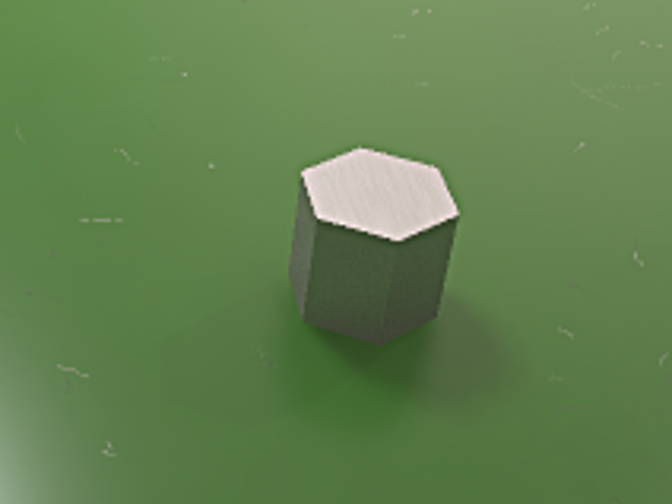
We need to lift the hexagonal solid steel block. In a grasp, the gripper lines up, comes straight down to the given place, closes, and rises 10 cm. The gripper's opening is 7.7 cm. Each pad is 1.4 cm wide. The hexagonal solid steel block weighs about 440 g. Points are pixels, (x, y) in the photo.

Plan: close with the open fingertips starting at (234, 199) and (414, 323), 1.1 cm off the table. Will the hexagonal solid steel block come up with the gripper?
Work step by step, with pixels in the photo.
Way in: clear.
The fingers overlap it by 2.7 cm from their tips.
Width at the pads: 4.1 cm
Once gripped, the pads press on it head-on.
Weight: about 440 g
Center of mass: (369, 245), 0.9 cm horizontally from the middle of where it's gripped
The pads can hold that.
Answer: Yes.
